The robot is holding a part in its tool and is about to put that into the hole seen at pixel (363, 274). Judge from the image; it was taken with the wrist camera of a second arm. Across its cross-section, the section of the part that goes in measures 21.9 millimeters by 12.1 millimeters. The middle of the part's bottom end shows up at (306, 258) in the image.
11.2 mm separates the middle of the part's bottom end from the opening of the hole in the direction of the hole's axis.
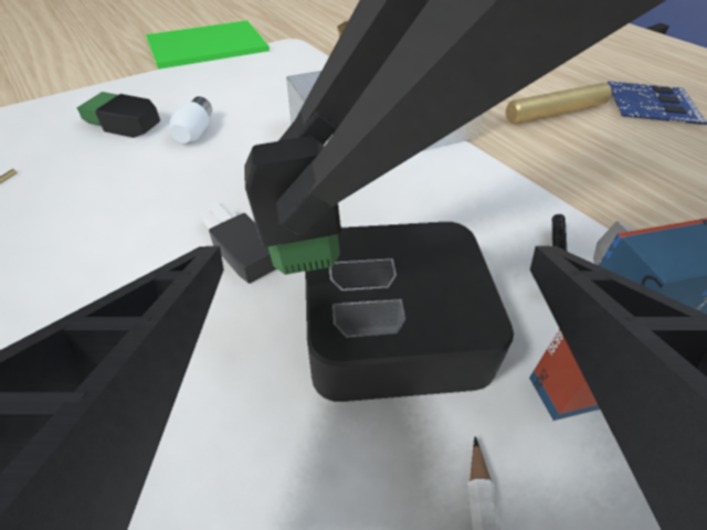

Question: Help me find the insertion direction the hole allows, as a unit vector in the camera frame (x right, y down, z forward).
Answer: [-0.01, 0.68, 0.73]

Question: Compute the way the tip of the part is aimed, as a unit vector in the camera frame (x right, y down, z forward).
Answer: [0.07, 0.69, 0.72]

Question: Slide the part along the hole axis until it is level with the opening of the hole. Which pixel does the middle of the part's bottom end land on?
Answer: (308, 280)

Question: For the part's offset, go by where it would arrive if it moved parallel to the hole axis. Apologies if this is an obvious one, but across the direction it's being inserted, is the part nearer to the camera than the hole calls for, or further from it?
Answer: nearer

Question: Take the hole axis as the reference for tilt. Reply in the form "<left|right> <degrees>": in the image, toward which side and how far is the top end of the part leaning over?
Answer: left 4

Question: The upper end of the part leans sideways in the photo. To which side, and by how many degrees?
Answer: Left, 4°

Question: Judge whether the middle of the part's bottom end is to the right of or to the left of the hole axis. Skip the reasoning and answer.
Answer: Left

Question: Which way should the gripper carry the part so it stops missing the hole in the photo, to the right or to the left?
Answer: It should carry it to the right.

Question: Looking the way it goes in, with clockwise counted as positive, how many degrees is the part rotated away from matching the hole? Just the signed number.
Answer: -5
